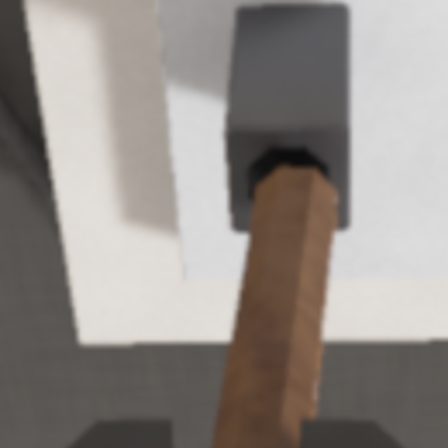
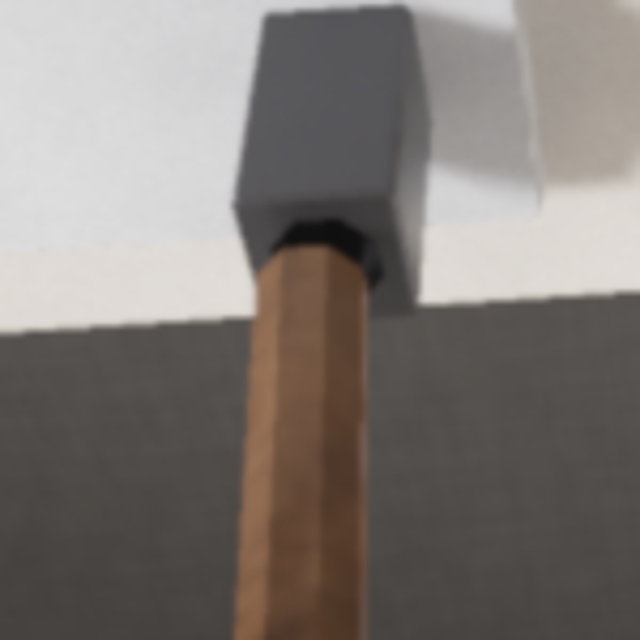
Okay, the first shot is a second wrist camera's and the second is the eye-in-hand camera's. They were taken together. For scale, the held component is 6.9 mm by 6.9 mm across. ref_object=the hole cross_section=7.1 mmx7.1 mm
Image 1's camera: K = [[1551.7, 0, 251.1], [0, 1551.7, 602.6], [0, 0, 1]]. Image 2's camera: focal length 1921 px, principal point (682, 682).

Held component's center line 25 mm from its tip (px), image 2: (304, 576)
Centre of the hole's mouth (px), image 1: (288, 182)
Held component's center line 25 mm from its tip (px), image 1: (269, 394)
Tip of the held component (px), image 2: (312, 290)
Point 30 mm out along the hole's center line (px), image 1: (277, 411)
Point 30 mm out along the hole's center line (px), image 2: (289, 606)
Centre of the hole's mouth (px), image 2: (327, 262)
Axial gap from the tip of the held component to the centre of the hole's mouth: 3 mm
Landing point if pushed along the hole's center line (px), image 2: (315, 260)
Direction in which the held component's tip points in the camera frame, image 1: [0.10, -0.74, 0.67]
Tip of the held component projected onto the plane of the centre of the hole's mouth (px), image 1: (297, 184)
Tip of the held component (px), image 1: (296, 203)

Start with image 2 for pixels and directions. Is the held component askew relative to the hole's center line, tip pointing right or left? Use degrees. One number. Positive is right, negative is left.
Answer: -3

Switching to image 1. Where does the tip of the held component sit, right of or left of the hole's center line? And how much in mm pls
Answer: Right, 1 mm

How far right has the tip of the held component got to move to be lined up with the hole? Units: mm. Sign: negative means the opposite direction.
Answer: -1
